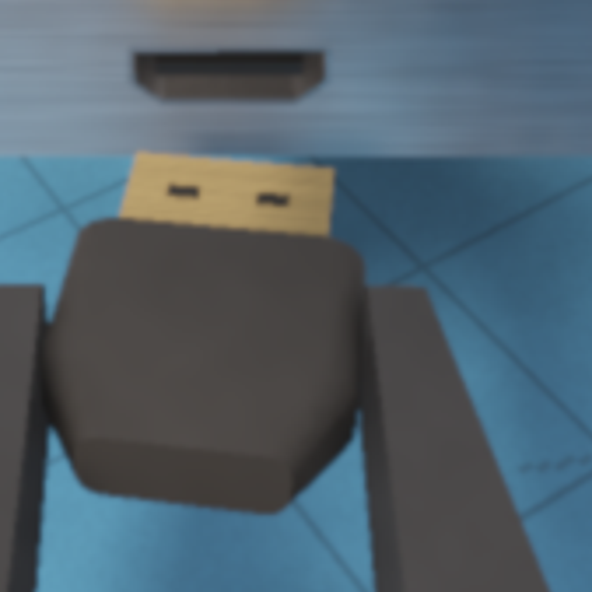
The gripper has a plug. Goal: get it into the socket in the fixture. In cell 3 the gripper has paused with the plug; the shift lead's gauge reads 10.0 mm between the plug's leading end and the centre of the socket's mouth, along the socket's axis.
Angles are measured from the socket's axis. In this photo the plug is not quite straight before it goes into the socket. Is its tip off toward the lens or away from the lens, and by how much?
Away from the lens, 8°

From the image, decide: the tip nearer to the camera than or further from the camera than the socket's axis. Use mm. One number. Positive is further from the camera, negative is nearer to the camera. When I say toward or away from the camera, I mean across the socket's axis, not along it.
1

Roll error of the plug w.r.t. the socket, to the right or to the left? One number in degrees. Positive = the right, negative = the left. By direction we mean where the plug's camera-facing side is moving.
0

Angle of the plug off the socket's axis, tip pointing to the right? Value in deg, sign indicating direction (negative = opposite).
7

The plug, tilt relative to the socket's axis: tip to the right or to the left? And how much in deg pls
right, 7°

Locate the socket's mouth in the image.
(229, 76)

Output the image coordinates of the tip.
(234, 183)

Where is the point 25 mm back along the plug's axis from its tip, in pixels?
(186, 446)

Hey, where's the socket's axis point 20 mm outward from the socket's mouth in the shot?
(234, 277)

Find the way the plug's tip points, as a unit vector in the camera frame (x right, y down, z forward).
[0.17, -0.52, 0.84]

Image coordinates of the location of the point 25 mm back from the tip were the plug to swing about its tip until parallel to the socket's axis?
(242, 488)

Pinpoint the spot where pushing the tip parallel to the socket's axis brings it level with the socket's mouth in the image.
(231, 90)

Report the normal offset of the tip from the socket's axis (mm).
1 mm
